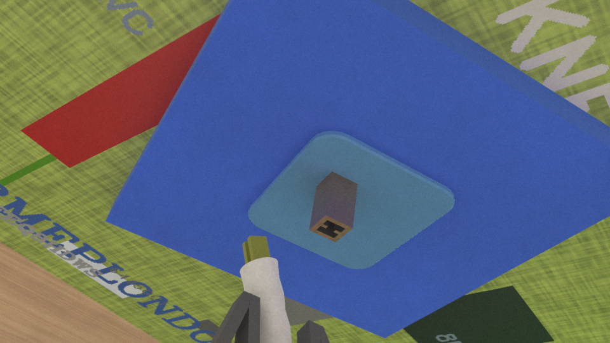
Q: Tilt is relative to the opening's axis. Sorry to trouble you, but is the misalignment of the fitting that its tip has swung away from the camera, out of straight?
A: No
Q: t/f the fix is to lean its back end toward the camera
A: true
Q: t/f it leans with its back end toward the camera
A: false
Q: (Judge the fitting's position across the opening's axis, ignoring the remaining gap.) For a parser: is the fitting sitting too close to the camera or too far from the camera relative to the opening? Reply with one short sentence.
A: It is too far from the camera.
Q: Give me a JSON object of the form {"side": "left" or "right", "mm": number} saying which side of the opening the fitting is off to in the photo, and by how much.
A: {"side": "left", "mm": 20}
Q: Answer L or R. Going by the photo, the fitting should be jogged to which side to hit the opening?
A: R
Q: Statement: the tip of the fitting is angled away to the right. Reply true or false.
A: false
